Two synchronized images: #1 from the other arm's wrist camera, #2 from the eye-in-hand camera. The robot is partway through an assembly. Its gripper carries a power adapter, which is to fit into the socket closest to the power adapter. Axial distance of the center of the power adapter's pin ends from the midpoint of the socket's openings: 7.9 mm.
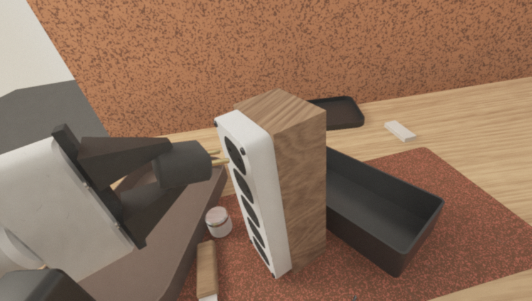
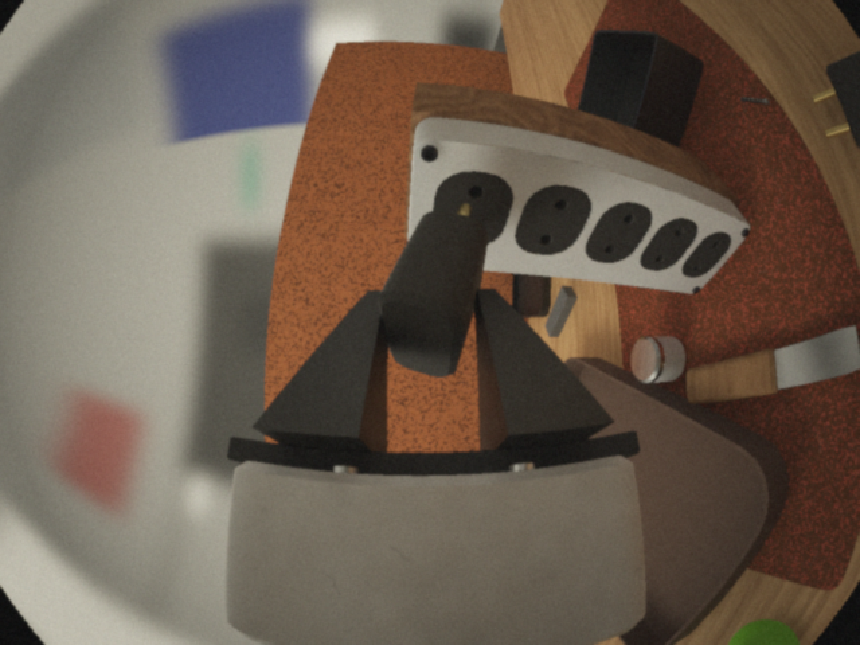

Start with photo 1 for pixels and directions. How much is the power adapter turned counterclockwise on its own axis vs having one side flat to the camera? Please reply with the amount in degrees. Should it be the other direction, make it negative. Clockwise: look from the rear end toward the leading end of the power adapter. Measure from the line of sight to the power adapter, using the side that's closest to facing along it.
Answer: -26
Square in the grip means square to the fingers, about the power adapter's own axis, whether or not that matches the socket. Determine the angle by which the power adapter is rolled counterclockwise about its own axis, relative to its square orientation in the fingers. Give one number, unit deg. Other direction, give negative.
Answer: 0
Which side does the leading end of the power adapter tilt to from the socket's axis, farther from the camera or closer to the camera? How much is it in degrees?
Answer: farther, 10°
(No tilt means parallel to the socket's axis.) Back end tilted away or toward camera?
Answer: toward
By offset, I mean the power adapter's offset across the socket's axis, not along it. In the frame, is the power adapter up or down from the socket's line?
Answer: It's up from the line in the frame.
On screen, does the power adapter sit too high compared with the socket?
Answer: Yes
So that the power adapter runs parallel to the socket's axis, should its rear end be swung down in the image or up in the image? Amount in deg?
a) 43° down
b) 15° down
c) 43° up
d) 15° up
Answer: b
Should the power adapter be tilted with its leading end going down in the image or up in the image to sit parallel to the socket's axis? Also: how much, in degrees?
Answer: up, 15°
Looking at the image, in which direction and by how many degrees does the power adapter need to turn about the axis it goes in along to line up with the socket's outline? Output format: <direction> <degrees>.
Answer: clockwise 6
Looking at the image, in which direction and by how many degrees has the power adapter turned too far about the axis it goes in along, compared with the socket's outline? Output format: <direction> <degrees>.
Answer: counterclockwise 6
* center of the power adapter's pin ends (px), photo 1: (224, 155)
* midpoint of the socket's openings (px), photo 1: (234, 155)
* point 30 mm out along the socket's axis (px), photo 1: (199, 171)
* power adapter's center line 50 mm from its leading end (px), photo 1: (156, 166)
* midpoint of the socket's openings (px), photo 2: (471, 212)
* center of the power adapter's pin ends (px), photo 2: (464, 228)
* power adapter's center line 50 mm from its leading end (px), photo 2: (419, 342)
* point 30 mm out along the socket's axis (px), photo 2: (479, 270)
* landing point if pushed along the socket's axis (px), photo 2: (462, 215)
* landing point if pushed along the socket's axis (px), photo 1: (233, 151)
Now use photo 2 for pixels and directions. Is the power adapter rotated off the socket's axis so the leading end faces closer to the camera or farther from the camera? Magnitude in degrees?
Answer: farther, 4°
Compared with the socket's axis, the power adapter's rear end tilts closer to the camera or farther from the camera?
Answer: closer
